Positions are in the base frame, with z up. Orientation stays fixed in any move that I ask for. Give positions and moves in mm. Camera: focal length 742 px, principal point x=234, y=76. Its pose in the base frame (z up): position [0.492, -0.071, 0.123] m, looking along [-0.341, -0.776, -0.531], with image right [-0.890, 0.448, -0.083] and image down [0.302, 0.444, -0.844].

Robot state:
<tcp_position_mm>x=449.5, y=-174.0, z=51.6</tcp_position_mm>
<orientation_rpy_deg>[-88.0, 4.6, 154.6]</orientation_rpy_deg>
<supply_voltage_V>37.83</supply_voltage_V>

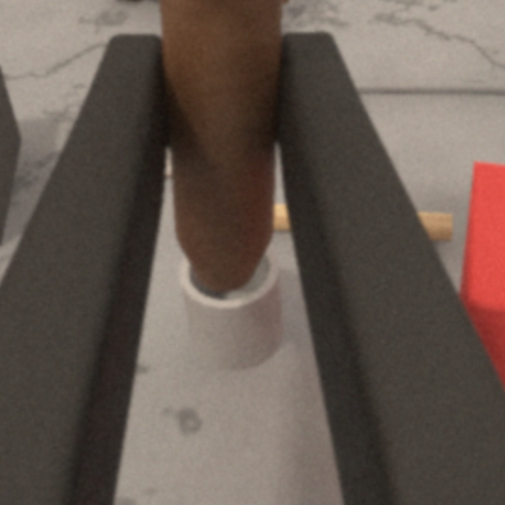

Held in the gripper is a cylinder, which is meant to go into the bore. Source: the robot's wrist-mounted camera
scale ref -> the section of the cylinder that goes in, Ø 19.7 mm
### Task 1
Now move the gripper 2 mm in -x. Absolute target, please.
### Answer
x=447.5, y=-174.0, z=51.6
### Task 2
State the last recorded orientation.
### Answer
[-88.0, 4.6, 154.6]
